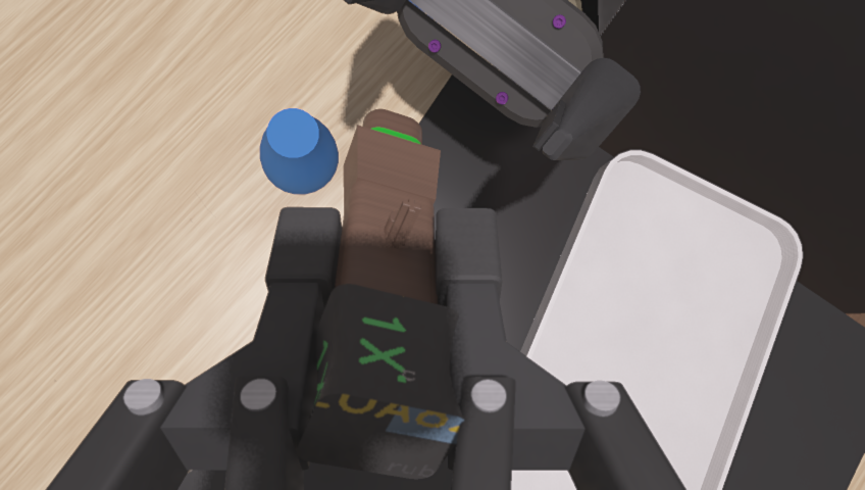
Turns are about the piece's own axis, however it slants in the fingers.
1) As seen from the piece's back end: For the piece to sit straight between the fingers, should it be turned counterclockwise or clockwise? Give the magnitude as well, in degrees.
20 deg counterclockwise

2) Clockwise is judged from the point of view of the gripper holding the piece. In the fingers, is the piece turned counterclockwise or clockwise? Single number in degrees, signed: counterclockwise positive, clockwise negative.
-20
